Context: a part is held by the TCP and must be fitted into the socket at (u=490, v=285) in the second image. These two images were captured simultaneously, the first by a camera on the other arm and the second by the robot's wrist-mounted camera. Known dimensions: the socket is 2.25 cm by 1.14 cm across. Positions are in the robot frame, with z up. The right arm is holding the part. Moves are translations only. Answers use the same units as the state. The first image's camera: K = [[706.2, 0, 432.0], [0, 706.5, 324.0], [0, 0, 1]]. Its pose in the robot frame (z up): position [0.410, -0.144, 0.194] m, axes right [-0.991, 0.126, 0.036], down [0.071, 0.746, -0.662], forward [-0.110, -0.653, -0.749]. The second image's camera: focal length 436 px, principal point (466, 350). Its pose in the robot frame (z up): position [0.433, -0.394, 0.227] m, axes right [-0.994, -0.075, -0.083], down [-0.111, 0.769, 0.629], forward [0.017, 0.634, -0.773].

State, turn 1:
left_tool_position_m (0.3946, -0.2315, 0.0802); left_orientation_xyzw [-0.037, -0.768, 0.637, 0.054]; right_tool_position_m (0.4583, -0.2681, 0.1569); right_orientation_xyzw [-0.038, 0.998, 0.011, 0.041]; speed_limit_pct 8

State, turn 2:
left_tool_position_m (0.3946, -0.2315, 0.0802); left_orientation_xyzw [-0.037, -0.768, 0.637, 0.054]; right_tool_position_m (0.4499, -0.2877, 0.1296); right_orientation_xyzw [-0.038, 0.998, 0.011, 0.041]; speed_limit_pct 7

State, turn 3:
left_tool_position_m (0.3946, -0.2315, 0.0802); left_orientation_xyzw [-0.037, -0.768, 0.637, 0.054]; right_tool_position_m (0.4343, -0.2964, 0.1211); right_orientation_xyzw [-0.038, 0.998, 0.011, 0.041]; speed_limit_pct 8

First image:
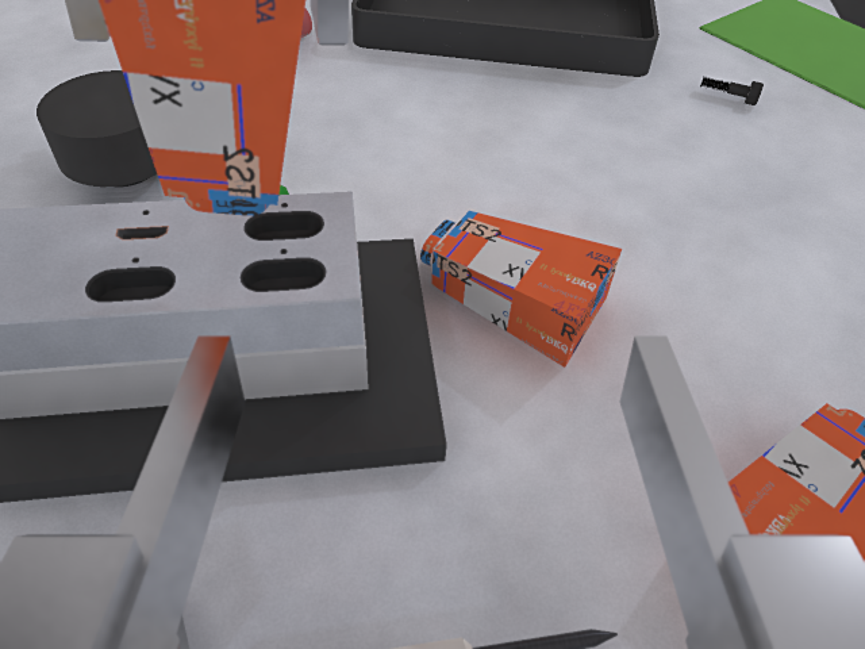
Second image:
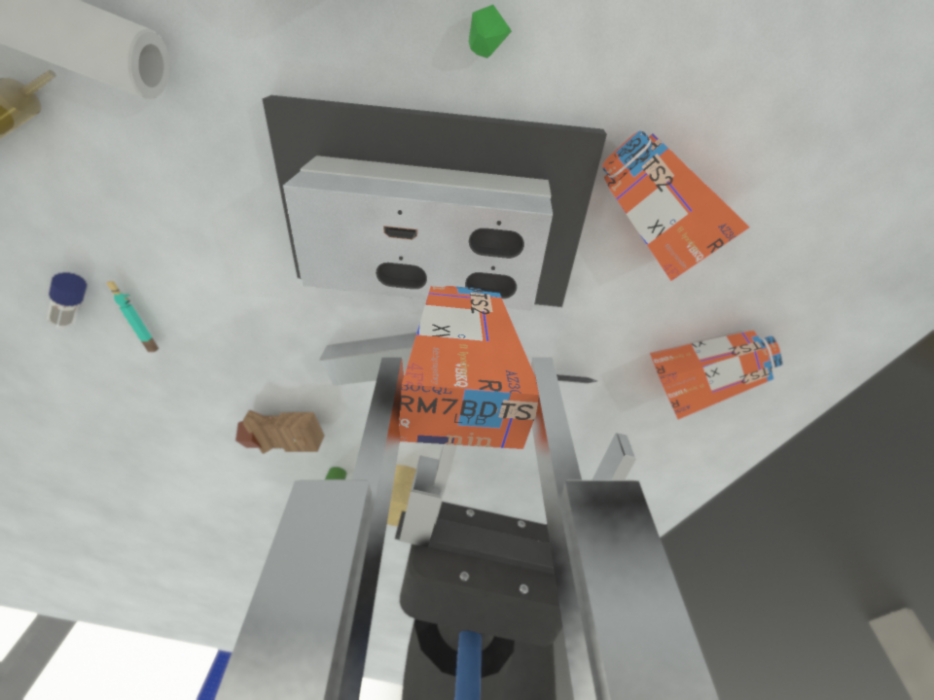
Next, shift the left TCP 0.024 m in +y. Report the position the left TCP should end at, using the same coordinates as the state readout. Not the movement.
(0.3946, -0.2075, 0.0802)

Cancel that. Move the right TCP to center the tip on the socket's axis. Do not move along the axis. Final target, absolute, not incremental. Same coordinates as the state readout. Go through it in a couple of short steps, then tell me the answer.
Now at (0.4343, -0.2964, 0.1211)
Move by (-0.0118, 0.0060, 0.0000)
x: 0.4343 - 0.0118 = 0.4225
y: -0.2964 + 0.0060 = -0.2904
z: 0.1211 + 0.0000 = 0.1211
Answer: (0.4225, -0.2904, 0.1211)
